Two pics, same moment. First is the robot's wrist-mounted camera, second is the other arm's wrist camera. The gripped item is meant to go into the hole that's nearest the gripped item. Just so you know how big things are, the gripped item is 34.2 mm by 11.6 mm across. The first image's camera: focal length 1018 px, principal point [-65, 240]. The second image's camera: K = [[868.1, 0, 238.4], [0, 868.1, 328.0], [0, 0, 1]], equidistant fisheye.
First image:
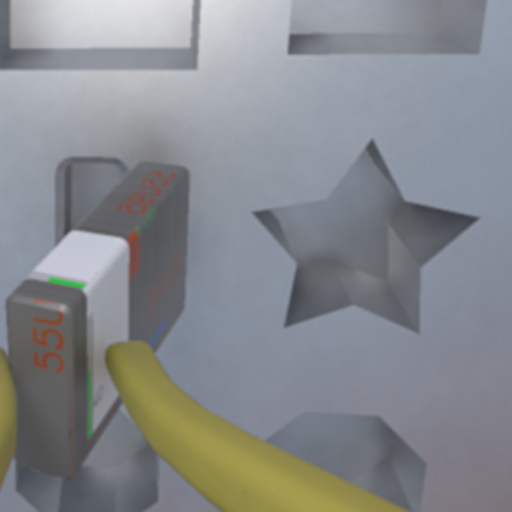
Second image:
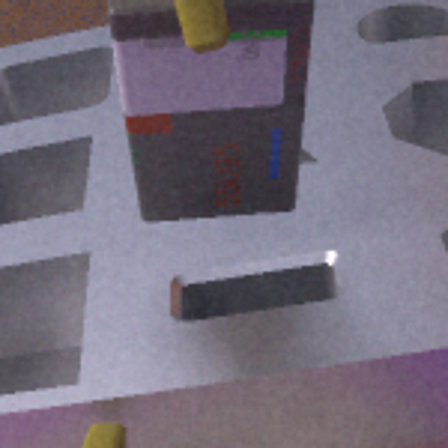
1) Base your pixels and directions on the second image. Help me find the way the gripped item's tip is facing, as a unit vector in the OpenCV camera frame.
[0.00, 0.45, 0.89]
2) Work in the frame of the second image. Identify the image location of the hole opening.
[257, 285]
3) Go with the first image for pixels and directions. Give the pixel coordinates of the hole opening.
[90, 239]
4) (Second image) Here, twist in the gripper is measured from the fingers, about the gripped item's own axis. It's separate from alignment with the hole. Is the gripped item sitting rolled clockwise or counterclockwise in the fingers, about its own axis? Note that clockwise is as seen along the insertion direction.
Counterclockwise
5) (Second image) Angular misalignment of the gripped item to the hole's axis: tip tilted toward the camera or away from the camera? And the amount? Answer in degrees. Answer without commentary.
Away, 19.6°
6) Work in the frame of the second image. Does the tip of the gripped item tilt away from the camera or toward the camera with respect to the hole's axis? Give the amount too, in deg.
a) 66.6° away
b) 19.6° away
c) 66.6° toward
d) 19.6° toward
b
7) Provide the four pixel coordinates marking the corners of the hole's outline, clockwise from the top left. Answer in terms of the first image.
[64, 165], [120, 166], [116, 311], [62, 309]
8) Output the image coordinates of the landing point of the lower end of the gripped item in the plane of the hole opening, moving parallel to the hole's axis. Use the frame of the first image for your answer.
[160, 217]
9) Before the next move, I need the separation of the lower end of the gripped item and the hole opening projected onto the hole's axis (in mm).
14.0 mm
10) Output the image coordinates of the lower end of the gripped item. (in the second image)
[217, 197]
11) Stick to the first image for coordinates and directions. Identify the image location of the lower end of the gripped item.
[161, 237]
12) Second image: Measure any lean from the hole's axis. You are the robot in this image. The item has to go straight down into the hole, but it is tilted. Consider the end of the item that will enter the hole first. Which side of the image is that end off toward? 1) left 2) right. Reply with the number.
1
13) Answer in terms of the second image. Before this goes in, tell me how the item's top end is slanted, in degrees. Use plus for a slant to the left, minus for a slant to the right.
-5.7°
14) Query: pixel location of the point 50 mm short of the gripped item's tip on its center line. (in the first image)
[69, 354]
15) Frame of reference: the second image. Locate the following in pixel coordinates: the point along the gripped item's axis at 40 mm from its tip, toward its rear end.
[212, 73]
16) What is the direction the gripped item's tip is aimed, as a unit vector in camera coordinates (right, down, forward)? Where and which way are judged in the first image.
[0.49, -0.41, 0.77]
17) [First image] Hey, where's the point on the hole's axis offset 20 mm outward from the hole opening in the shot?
[86, 270]
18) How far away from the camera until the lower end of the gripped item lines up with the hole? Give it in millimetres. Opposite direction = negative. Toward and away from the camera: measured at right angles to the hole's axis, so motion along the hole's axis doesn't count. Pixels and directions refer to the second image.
-15.6
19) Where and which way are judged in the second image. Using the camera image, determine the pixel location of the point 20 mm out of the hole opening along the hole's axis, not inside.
[244, 212]
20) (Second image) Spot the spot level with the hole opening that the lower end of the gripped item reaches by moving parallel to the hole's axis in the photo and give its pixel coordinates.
[226, 245]
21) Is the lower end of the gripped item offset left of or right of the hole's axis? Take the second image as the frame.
Left
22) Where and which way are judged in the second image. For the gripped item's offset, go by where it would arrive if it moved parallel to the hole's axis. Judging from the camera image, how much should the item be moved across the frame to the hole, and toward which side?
5.0 mm toward the right
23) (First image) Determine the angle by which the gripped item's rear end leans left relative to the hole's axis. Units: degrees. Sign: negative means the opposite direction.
19.2
